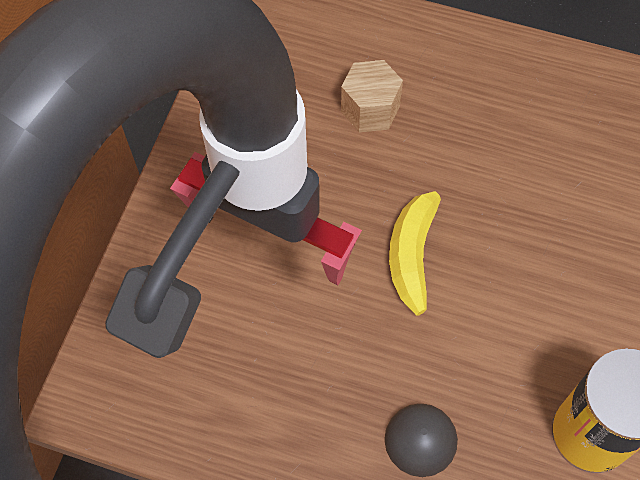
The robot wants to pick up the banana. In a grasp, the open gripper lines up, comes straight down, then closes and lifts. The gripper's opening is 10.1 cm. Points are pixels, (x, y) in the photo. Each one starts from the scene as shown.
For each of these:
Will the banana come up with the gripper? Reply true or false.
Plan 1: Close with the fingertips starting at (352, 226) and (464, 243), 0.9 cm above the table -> true
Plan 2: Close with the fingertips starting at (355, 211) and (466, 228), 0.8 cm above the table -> true
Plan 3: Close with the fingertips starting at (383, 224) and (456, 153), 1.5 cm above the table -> false
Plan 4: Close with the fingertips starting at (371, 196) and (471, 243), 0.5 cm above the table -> true
